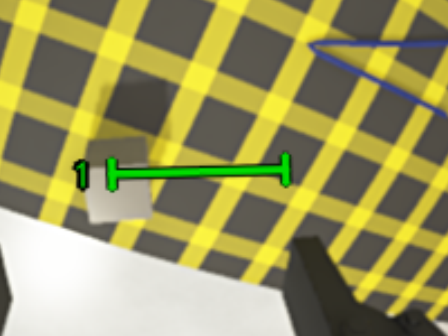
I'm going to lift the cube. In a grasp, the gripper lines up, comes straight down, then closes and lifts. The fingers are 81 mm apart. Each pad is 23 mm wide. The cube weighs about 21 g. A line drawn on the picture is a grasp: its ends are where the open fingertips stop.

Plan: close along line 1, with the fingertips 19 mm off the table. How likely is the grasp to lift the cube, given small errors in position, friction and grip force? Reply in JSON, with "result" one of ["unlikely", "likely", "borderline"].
{"result": "unlikely"}
